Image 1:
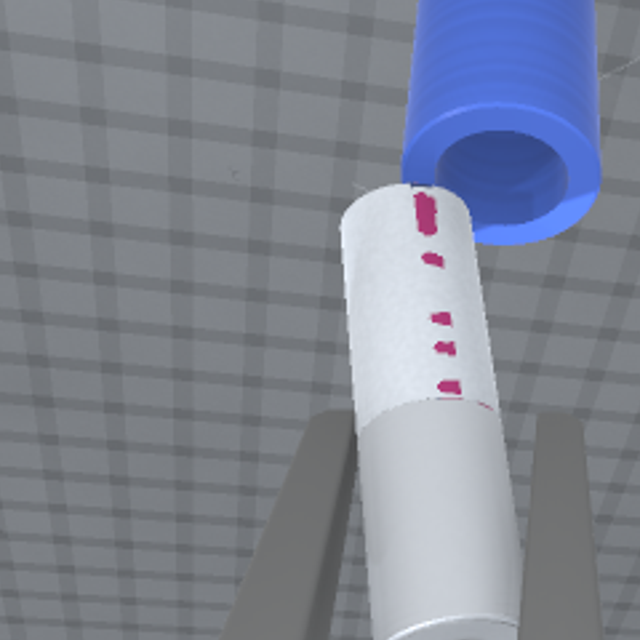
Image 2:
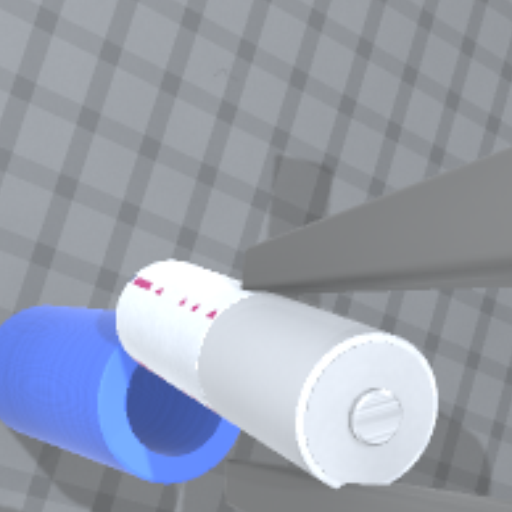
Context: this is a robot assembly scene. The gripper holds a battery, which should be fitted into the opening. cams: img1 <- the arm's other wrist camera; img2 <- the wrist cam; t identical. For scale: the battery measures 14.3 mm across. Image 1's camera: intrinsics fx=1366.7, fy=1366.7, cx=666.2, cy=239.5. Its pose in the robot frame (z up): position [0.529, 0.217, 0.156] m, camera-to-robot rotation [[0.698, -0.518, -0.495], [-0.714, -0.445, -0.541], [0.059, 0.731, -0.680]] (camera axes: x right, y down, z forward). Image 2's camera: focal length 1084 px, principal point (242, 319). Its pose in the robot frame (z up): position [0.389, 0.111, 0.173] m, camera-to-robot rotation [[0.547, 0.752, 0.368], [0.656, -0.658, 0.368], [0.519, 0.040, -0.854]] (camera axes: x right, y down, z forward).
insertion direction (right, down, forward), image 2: [-0.52, -0.04, 0.85]
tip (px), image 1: (405, 222)
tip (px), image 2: (168, 315)
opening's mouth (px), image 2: (176, 400)
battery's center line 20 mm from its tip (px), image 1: (423, 372)
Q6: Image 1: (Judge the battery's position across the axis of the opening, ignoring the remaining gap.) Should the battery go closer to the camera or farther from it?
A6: Closer
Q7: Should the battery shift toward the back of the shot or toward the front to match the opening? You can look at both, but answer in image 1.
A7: Toward the front
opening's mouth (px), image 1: (501, 179)
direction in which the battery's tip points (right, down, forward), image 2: [-0.41, -0.18, 0.89]
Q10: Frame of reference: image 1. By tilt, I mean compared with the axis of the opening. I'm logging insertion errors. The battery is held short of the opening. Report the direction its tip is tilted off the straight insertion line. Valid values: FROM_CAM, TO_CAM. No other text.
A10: TO_CAM
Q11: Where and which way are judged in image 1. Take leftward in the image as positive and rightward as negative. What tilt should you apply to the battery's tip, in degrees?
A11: -9°
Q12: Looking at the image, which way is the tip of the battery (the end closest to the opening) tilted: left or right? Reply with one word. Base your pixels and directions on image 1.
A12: left
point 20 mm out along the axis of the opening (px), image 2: (257, 418)
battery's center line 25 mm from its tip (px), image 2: (250, 355)
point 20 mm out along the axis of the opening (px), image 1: (497, 318)
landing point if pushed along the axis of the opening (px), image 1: (407, 206)
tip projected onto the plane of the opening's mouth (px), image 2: (159, 314)
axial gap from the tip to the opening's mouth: 2 mm
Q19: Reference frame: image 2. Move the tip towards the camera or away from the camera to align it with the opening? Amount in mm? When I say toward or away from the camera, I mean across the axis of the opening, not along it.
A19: 4 mm away
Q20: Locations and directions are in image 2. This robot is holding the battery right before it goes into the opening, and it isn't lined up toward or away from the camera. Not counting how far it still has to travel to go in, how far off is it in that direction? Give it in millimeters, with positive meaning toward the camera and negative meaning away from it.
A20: +4 mm
